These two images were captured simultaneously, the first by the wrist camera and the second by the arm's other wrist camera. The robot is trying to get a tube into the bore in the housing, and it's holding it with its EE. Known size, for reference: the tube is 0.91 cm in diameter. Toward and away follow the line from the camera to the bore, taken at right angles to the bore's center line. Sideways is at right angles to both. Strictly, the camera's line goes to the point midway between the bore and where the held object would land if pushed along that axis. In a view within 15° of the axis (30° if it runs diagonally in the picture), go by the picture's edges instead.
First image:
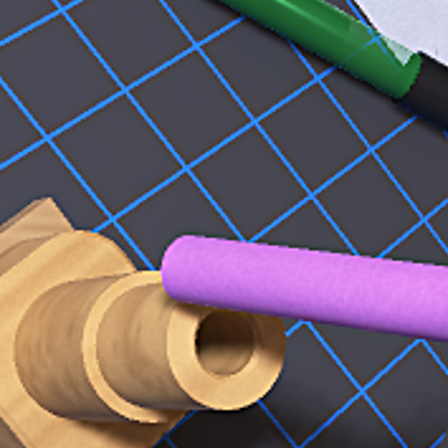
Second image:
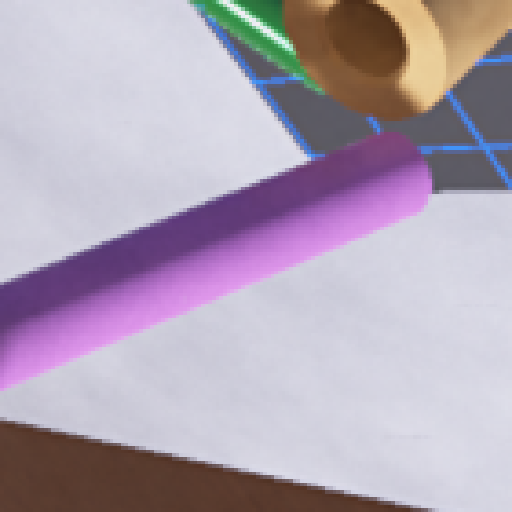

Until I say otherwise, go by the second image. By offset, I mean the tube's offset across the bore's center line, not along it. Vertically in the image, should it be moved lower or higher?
Higher

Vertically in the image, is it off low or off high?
Low

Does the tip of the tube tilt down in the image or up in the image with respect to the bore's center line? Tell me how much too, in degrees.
Down, 18°
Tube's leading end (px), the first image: [186, 268]
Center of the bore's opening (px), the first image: [228, 342]
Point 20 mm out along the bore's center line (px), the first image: [308, 337]
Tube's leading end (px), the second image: [397, 173]
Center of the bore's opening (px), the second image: [362, 40]
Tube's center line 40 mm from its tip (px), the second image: [79, 304]
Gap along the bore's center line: 4.4 mm
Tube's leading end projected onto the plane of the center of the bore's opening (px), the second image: [422, 149]
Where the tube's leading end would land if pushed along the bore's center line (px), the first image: [170, 270]
